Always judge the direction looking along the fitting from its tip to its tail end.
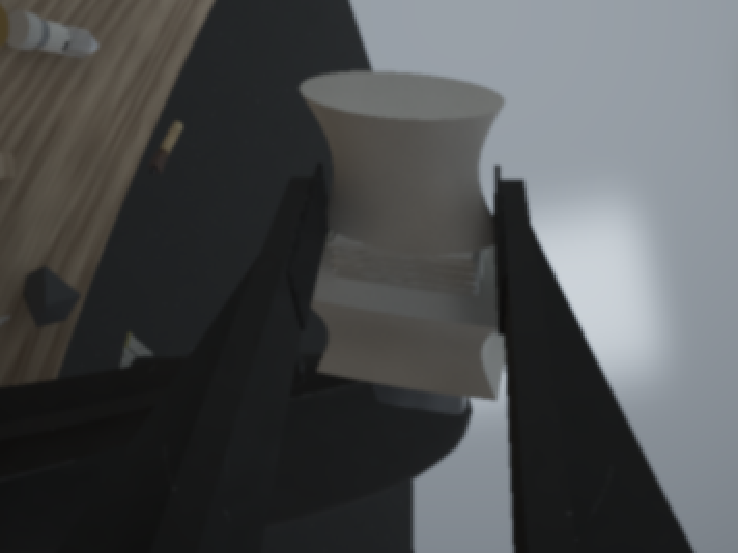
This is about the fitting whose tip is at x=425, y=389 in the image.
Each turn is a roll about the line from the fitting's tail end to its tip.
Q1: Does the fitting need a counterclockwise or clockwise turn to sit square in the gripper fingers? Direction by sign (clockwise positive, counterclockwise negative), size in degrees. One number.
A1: 10
